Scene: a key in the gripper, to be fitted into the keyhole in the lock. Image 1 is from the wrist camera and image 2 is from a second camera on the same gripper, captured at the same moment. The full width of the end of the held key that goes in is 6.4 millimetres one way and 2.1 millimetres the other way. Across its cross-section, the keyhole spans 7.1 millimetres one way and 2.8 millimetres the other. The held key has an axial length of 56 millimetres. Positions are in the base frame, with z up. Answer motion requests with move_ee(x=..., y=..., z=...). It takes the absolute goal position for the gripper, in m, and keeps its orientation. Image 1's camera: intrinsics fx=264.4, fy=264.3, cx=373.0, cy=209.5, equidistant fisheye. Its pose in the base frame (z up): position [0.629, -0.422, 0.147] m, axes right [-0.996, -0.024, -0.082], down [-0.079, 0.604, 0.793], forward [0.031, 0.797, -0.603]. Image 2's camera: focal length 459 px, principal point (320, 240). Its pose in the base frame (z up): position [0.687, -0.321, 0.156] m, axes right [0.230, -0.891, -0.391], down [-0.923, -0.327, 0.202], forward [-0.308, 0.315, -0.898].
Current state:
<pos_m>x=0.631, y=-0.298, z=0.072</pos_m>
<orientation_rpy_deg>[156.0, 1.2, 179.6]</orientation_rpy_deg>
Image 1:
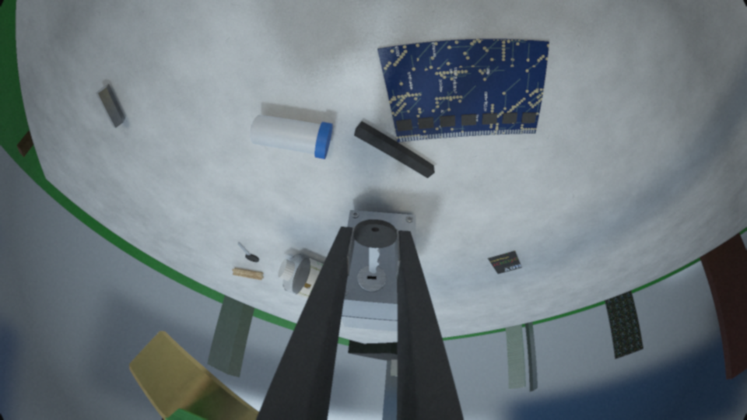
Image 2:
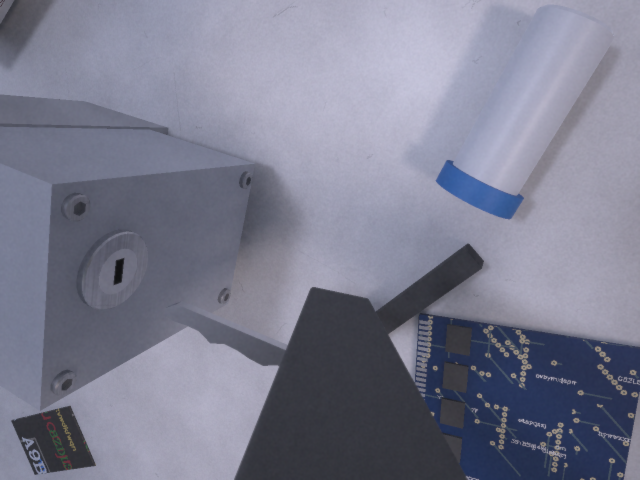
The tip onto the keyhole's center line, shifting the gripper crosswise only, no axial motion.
move_ee(x=0.633, y=-0.298, z=0.068)
